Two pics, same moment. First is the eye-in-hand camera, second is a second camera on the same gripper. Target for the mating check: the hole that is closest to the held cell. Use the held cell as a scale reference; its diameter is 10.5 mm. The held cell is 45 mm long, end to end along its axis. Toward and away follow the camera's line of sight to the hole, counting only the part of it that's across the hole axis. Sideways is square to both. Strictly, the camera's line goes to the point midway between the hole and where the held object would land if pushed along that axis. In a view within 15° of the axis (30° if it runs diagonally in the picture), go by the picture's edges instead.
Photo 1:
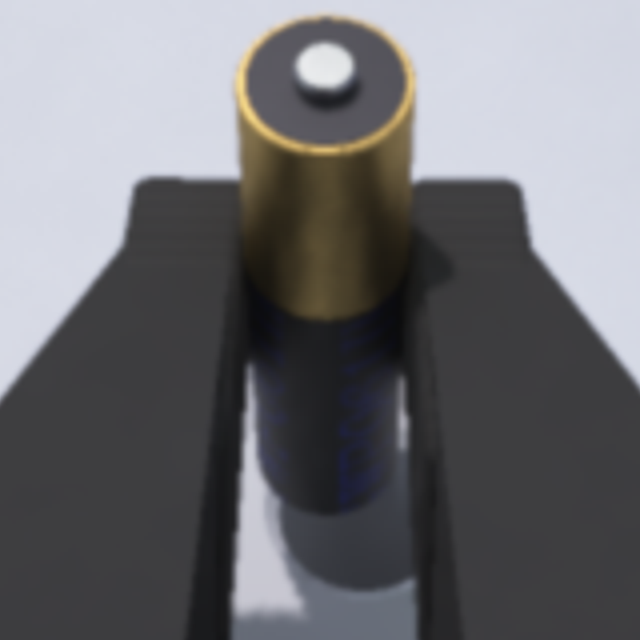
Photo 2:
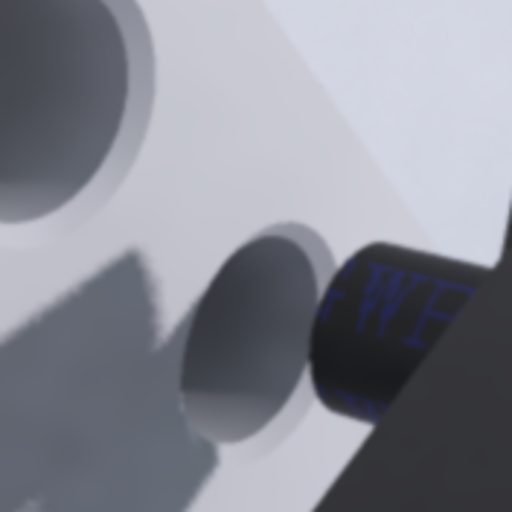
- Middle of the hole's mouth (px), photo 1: (364, 507)
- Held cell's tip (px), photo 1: (327, 455)
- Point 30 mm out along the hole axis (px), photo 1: (372, 286)
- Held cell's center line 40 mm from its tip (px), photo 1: (325, 122)
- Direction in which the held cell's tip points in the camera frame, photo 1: [0.02, 0.55, 0.83]
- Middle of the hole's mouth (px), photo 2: (266, 342)
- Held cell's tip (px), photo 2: (360, 326)
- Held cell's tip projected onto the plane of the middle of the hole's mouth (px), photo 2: (265, 300)
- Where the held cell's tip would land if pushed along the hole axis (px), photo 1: (327, 504)

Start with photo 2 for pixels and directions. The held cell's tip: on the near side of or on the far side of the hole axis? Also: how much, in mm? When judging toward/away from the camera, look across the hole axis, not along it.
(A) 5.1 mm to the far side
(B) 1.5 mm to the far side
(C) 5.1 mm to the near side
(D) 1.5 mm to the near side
D

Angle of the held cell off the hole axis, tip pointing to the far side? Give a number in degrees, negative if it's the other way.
+1

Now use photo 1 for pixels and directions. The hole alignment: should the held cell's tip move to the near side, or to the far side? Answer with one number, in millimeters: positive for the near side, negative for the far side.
+0.2
